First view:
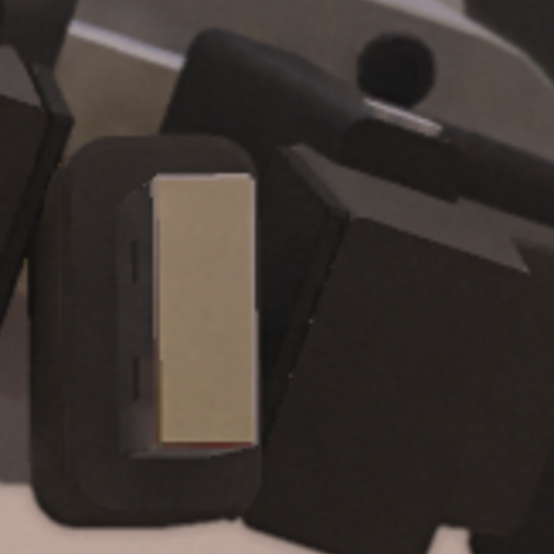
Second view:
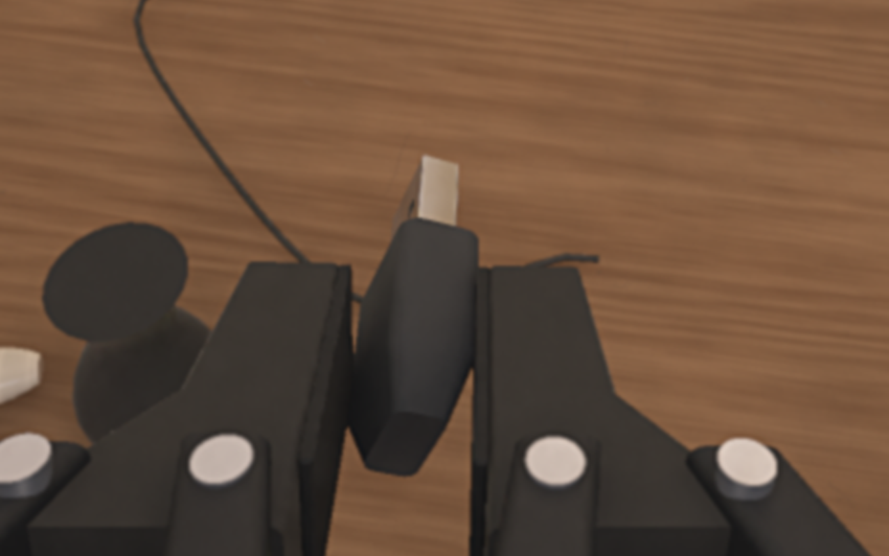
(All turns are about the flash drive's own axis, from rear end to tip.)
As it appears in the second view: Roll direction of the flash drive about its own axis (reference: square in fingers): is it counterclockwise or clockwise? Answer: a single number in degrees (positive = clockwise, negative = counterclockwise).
19

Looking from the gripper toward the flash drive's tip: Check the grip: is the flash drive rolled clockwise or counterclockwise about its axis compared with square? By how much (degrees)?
Clockwise, 19 degrees

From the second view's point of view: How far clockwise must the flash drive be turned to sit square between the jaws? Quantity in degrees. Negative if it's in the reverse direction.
-19

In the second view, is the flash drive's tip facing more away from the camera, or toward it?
Away

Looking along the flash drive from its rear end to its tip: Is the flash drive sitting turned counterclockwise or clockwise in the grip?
Clockwise
